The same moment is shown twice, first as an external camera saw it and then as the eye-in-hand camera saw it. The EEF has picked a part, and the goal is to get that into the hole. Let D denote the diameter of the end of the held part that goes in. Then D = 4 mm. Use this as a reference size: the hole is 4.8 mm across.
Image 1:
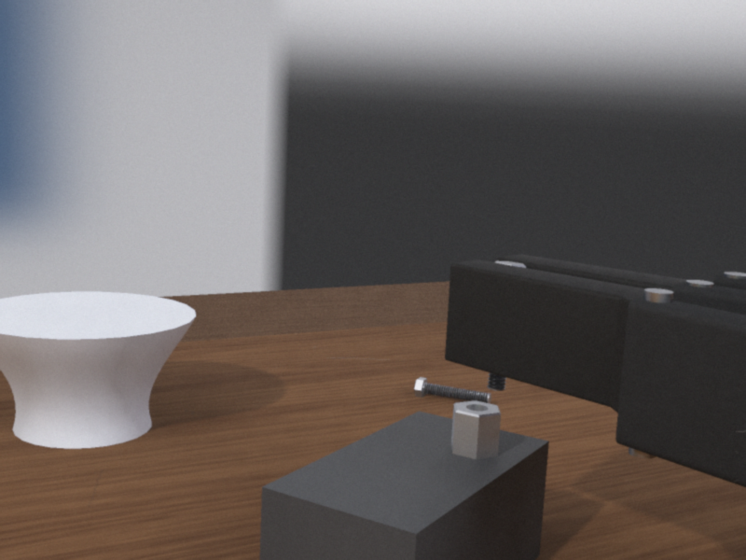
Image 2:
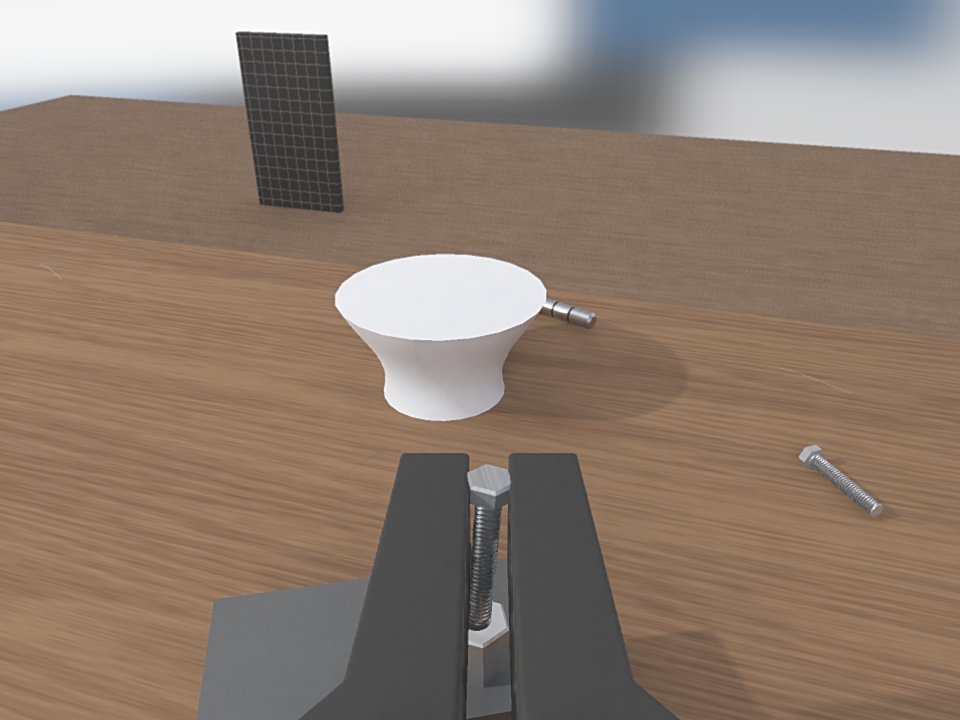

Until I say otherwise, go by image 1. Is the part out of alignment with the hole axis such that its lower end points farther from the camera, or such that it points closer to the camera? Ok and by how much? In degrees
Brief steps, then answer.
Lower end at (496, 388)
20 mm back along its center line: (506, 295)
If it were straight, that would be at (502, 295)
The difference has a component of 1.0 px farther from the camera
At about 0.86 px/mm, that's 1.0 / 0.86 = 1.2 mm
Its back end leans asin(1.2 / 20) = 3° that way, so its lower end points closer to the camera
=> 3° closer

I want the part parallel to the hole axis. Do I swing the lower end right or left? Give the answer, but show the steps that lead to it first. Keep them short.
Lower end at (496, 388)
20 mm back along its center line: (506, 295)
If it were straight, that would be at (502, 295)
The difference has a component of 3.8 px right
At about 4.85 px/mm, that's 3.8 / 4.85 = 0.8 mm
Its back end leans asin(0.8 / 20) = 2° that way, so its lower end points left
=> right

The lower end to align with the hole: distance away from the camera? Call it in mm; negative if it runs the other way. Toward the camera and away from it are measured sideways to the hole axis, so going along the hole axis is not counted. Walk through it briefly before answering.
Image 1: lower end at (496, 388), hole at (477, 407)
Image 2: lower end at (478, 616), hole at (476, 619)
Let g be the gap along the axis, d the offset away from image 1's camera, and s the offset to the right in image 1
s ≈ 3.7 mm
In image 1 it looks 4.3 mm out along the axis: 0.96 g + 0.29 d = 4.3
In image 2 it looks 0.3 mm across the axis (right is positive): 0.83 d + 0.56 s = 0.3
Solving: g = 5.1 mm, d = -2.1 mm
=> 2.1
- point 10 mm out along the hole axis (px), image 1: (480, 362)
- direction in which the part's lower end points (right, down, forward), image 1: [-0.10, 0.99, 0.12]
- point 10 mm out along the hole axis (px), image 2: (476, 573)
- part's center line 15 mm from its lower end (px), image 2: (485, 542)
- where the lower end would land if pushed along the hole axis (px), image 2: (478, 640)
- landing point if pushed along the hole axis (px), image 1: (494, 412)
